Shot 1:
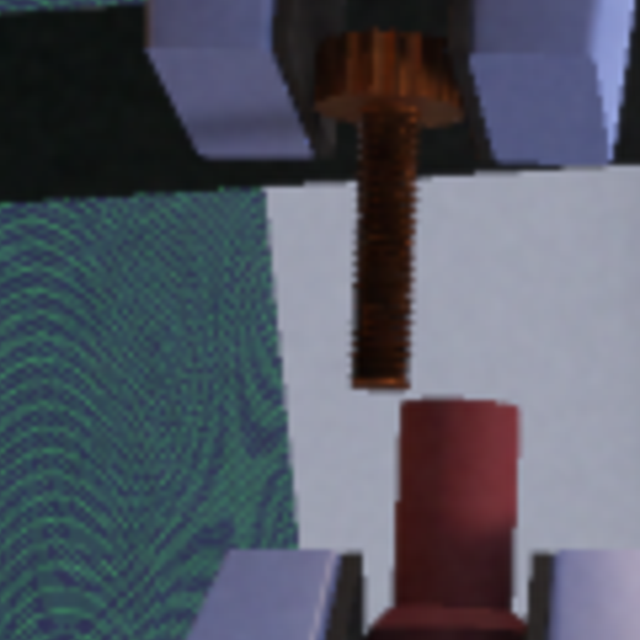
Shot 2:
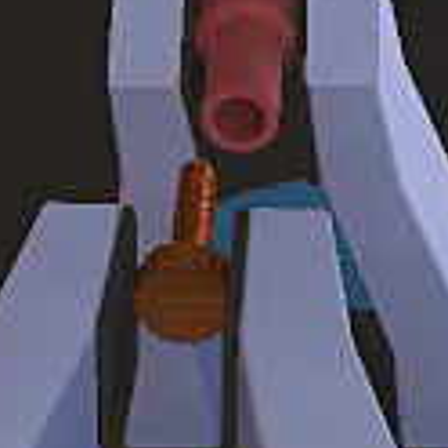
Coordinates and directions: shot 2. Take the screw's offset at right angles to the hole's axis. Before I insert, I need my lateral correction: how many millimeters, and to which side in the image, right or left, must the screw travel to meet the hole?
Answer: 3.6 mm, right

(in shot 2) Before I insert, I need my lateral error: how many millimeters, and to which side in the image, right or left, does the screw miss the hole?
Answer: 3.6 mm, left

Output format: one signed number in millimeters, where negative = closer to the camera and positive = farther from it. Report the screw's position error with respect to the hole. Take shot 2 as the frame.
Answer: 7.0

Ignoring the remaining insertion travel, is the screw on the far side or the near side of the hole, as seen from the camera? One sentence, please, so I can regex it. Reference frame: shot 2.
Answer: It is on the far side.

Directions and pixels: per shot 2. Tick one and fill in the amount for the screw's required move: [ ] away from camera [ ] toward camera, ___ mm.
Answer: Toward camera, 7.0 mm
